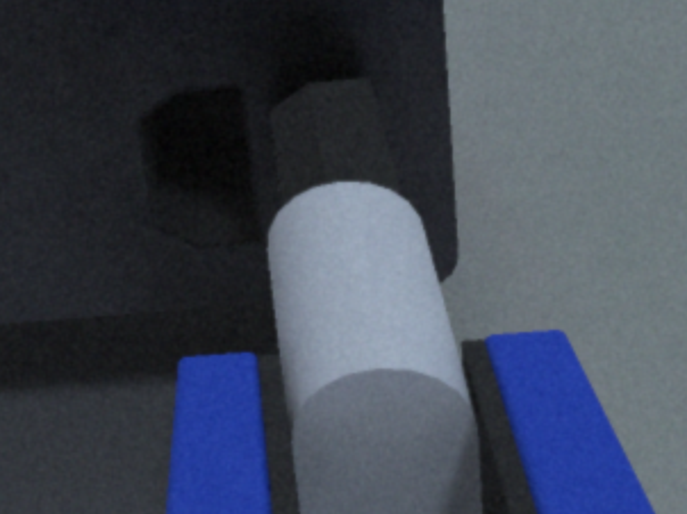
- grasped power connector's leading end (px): x=325, y=159
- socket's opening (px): x=199, y=169
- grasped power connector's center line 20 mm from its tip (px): x=361, y=346
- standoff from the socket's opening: 1 mm
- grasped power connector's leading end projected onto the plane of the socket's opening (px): x=323, y=149
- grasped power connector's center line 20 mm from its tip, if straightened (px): x=361, y=346

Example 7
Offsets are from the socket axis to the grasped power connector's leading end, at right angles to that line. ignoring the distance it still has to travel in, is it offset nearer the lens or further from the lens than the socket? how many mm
nearer the lens, 1 mm
